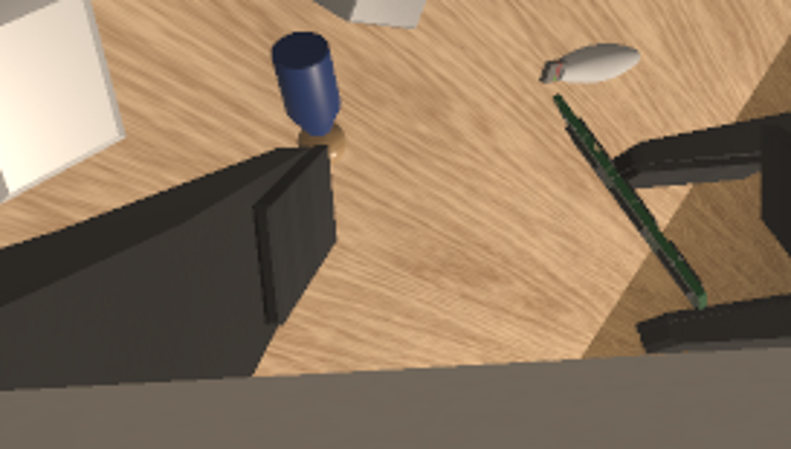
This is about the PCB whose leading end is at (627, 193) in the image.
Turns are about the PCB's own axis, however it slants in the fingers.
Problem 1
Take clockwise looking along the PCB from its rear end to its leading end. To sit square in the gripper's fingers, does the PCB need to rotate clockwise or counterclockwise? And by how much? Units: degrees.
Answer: Counterclockwise, 24.2°
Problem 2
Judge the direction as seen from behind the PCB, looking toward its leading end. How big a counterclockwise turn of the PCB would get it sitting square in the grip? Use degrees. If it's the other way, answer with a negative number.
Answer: 24.2
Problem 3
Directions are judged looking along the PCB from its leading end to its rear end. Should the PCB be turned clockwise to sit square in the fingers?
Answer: Yes
